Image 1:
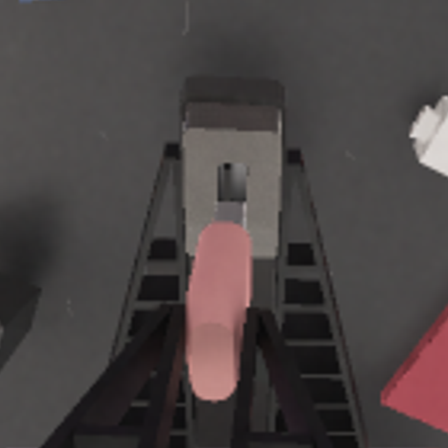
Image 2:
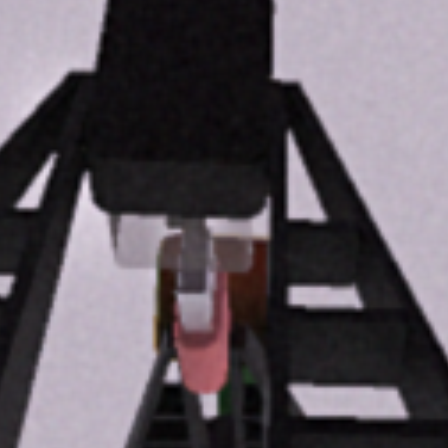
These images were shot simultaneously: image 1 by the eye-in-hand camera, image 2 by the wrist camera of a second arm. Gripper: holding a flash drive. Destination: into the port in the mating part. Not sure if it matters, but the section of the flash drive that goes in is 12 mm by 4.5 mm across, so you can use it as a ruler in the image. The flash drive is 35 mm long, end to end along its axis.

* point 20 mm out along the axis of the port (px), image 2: (192, 271)
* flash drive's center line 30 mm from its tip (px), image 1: (215, 342)
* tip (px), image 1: (231, 236)
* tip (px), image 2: (194, 259)

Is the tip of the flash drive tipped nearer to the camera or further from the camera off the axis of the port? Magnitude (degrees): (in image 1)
0°

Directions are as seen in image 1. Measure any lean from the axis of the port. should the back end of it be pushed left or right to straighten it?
right

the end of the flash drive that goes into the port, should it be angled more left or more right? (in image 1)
left
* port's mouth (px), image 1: (232, 196)
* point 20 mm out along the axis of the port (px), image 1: (230, 249)
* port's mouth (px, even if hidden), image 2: (189, 190)
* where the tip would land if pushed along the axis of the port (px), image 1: (232, 178)

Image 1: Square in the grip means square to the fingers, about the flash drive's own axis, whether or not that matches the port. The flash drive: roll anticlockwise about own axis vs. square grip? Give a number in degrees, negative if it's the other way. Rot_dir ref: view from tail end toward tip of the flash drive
0

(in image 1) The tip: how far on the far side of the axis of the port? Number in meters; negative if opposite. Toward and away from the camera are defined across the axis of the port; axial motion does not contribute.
-0.0034

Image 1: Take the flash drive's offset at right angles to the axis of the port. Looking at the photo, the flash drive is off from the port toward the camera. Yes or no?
Yes
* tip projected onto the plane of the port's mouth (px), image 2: (191, 169)
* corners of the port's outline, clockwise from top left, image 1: (218, 162), (247, 163), (246, 228), (218, 227)

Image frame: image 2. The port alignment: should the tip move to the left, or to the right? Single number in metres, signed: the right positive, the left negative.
-0.0003
